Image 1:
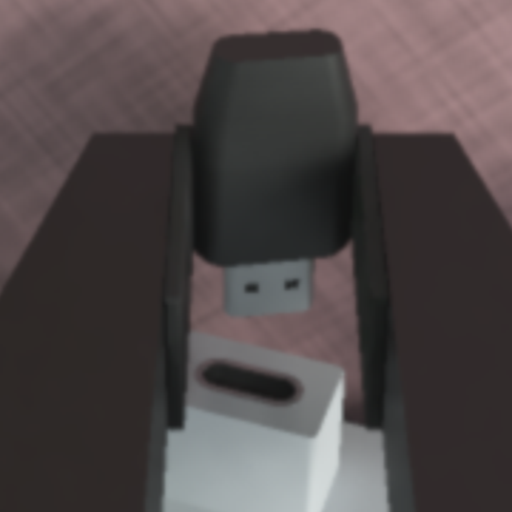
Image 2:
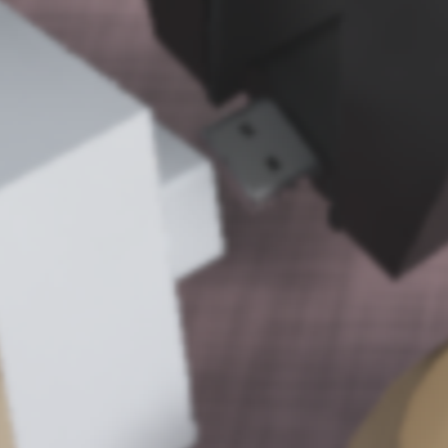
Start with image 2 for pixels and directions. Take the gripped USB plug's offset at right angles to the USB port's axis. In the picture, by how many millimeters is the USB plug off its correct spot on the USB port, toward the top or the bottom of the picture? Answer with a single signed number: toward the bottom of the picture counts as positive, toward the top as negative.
+2.9 mm
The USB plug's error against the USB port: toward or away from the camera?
Away
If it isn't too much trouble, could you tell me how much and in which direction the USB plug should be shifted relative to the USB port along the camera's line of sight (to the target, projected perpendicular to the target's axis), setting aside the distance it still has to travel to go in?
2.0 mm toward the camera
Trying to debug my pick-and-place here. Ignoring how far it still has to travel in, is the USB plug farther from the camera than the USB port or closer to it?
Farther
